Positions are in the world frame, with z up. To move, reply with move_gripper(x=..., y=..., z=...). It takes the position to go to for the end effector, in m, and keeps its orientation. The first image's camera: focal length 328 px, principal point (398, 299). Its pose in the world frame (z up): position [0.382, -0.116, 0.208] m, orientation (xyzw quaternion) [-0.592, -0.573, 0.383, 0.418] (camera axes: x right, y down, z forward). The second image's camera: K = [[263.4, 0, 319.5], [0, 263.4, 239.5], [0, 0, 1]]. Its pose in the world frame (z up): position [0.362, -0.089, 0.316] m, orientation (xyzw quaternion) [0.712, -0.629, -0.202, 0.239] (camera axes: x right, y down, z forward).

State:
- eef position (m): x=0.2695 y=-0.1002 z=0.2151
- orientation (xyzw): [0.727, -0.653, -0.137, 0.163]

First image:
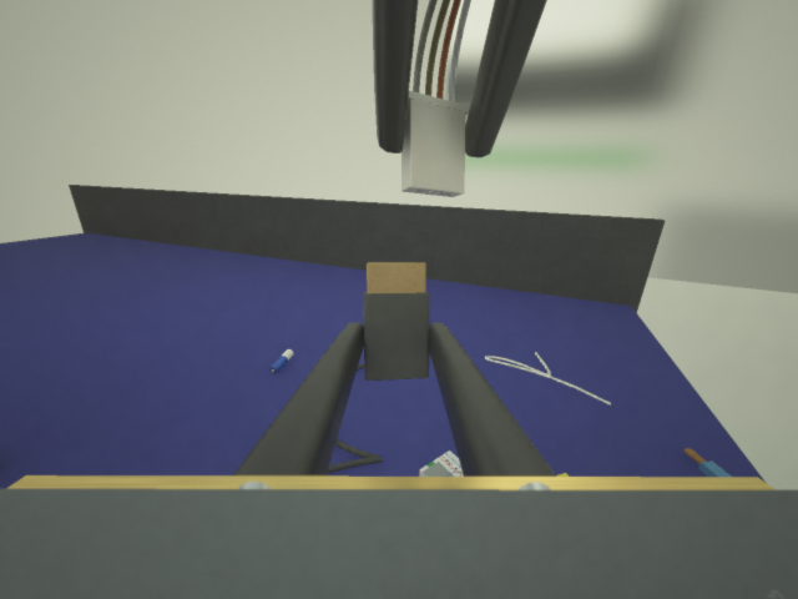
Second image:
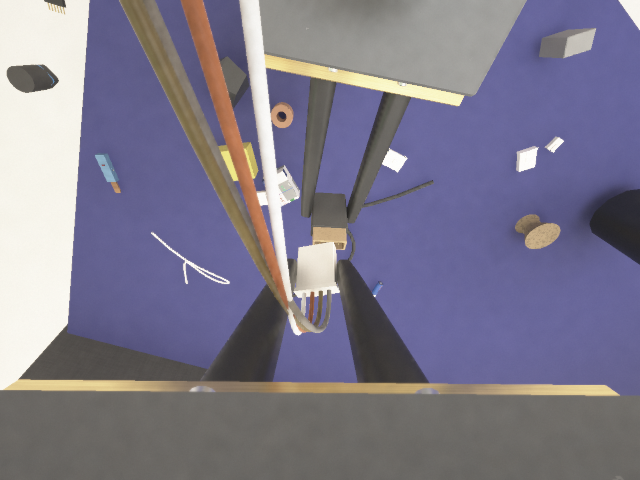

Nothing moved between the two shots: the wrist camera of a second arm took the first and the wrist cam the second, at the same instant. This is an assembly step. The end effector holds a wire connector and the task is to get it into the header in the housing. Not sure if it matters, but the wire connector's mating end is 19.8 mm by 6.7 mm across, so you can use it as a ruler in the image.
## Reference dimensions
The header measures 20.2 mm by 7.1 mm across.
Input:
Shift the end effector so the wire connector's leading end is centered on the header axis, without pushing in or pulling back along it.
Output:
move_gripper(x=0.2452, y=-0.1112, z=0.2082)

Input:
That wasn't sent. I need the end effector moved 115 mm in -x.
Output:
move_gripper(x=0.1545, y=-0.1002, z=0.2151)
